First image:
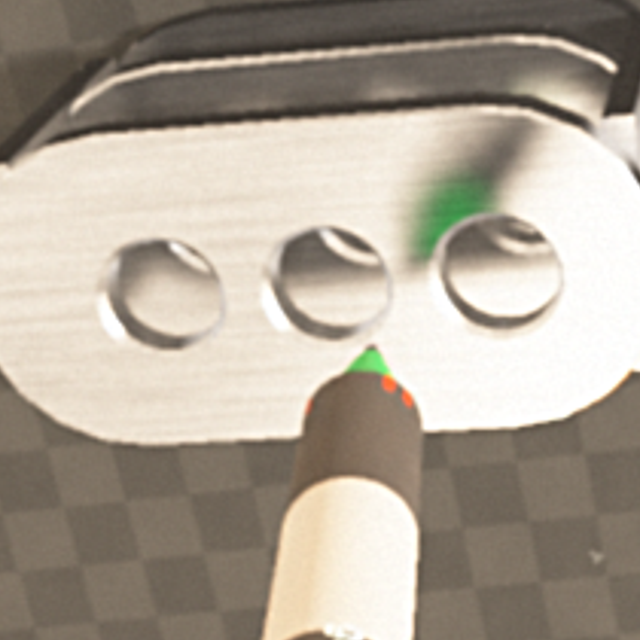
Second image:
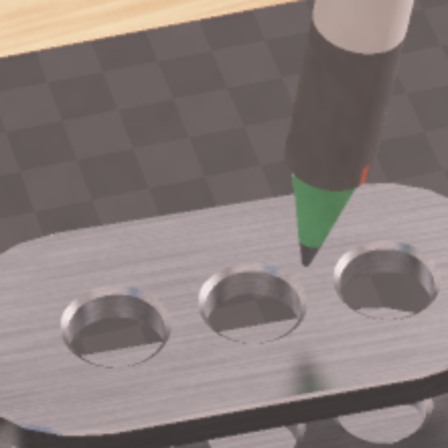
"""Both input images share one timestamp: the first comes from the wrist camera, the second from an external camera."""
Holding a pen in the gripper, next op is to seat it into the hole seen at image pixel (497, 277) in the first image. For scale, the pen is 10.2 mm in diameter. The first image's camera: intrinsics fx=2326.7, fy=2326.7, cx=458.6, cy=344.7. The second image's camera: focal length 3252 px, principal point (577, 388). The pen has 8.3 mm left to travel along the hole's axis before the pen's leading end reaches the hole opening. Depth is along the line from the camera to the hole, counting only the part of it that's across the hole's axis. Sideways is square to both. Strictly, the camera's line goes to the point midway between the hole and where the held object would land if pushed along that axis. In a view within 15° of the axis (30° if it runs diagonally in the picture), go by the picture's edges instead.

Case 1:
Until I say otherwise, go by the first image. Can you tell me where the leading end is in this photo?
(372, 347)

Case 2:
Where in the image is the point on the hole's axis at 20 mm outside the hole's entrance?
(464, 365)

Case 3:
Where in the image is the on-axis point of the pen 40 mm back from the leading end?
(347, 556)

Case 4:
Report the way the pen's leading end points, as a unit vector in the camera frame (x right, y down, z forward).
[0.01, -0.39, 0.92]

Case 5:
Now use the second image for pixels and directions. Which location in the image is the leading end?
(305, 263)

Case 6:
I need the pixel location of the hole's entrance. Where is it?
(387, 279)

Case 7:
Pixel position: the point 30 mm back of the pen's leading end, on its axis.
(348, 71)

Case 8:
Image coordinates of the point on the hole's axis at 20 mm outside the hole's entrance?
(393, 160)

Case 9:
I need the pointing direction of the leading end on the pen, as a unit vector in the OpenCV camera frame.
[-0.22, 0.67, 0.71]

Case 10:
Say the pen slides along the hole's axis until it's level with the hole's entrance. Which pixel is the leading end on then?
(304, 311)

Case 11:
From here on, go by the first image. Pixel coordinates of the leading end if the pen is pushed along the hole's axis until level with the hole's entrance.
(388, 312)

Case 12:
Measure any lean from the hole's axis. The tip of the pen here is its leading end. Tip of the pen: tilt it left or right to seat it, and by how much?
Right by 7°

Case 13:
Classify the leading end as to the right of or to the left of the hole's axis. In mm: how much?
left, 8.1 mm

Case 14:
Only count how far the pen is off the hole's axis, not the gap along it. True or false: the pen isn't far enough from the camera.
False

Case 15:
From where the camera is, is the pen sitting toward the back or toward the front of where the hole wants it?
back

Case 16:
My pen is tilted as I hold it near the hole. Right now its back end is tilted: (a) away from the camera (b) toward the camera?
b

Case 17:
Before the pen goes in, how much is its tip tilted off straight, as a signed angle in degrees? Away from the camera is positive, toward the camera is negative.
+4°

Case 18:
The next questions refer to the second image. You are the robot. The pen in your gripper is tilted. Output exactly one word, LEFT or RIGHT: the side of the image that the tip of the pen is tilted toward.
LEFT

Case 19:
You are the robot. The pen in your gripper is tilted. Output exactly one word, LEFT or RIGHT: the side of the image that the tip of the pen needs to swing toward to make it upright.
RIGHT

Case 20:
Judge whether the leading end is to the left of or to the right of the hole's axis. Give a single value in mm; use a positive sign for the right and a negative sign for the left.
-9.6

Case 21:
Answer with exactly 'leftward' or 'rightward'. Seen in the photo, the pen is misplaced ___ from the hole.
leftward
